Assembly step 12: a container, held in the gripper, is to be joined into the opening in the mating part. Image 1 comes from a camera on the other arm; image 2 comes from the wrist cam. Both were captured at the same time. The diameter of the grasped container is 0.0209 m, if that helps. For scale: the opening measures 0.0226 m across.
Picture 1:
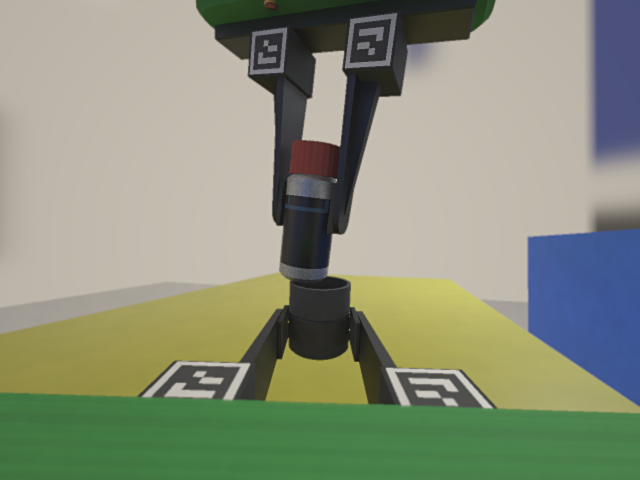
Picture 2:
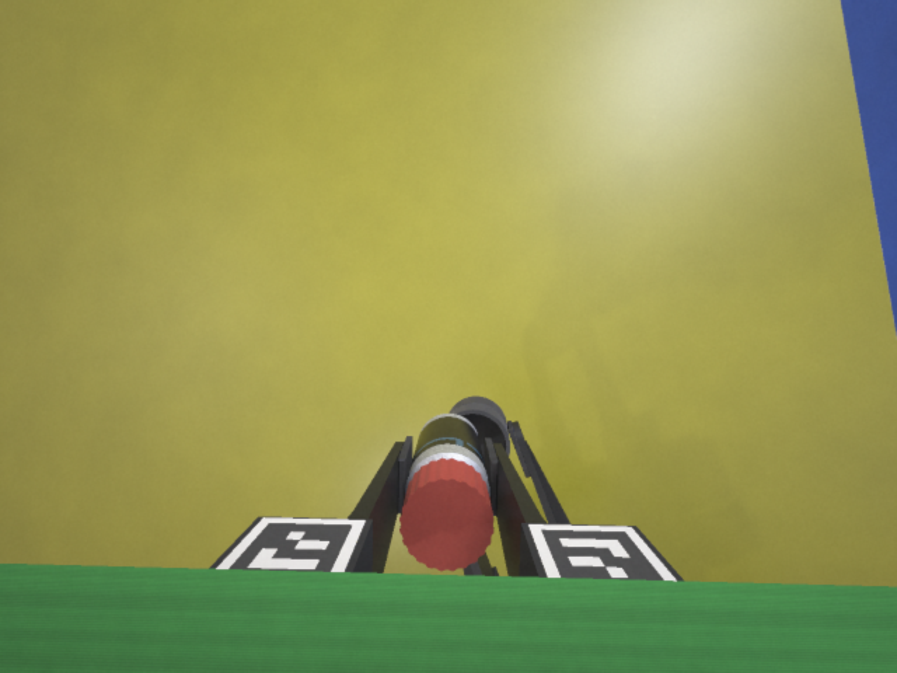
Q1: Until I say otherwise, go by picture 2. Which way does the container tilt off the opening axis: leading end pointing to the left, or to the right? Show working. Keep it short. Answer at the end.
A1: Leading end at [448, 441]
50 mm back along its center line: [447, 514]
If it were straight, that would be at [424, 508]
The difference has a component of 23.8 px to the right
At about 4.56 px/mm, that's 23.8 / 4.56 = 5.2 mm
Its back end leans asin(5.2 / 50) = 6° that way, so its leading end points to the left
Answer: left
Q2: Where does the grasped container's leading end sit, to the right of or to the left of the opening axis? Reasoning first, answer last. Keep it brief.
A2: Leading end at [448, 441], opening at [473, 446]
Gap along the axis ≈ 1.0 mm
Pushed straight in, it lands at [448, 440]
Its miss has a component of 25.1 px to the left
Scale that way ≈ 2.89 px/mm
Offset = 25.1 / 2.89 = 8.7 mm
Answer: left
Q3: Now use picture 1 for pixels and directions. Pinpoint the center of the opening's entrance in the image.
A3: [320, 282]
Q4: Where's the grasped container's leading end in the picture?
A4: [302, 276]
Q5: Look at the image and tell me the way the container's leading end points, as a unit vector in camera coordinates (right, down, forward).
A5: [-0.11, 0.98, 0.15]
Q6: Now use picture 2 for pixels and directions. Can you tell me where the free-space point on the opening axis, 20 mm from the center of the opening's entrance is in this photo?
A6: [470, 466]
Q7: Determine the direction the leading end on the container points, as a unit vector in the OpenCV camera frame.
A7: [0.01, -0.05, 1.00]
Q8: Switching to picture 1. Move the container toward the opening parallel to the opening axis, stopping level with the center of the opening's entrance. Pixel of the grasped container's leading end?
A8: [302, 279]
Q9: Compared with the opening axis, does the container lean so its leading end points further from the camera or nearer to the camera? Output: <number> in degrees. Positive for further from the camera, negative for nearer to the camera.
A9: 4
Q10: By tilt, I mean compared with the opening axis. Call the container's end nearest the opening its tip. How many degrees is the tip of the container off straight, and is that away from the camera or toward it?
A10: 4°, away from the camera
